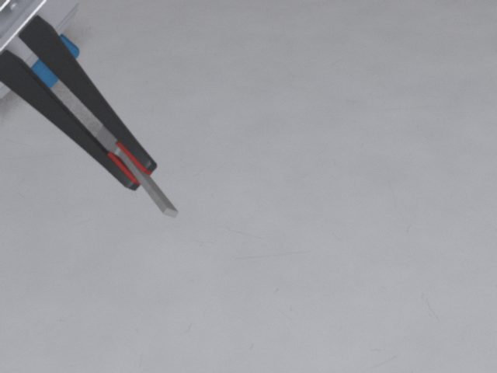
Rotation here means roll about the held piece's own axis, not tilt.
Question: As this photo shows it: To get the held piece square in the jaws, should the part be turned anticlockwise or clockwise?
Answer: clockwise
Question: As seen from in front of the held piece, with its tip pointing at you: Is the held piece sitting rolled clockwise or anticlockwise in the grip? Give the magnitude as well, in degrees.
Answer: 12° anticlockwise
